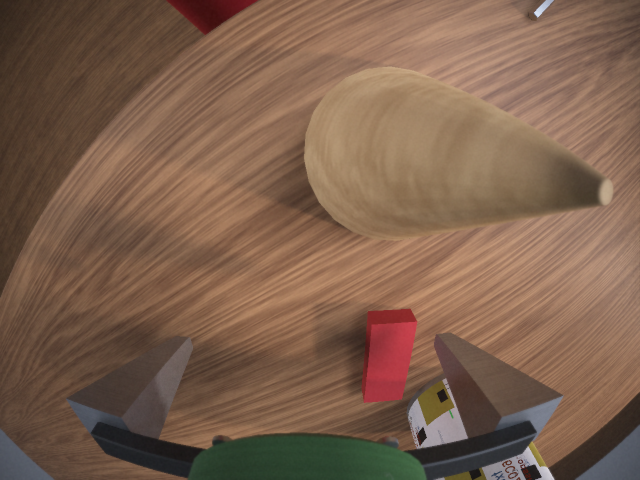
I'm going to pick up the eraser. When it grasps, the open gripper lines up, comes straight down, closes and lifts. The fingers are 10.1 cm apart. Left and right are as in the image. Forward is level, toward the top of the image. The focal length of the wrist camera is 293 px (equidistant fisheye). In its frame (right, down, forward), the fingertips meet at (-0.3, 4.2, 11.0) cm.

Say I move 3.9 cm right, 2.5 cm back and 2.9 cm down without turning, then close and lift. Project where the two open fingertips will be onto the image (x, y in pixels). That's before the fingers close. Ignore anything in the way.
(292, 350) and (471, 338)

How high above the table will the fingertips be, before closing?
0.7 cm

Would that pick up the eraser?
Yes

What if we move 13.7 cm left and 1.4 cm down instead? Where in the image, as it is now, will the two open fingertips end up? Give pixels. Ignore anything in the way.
(30, 298) and (138, 314)
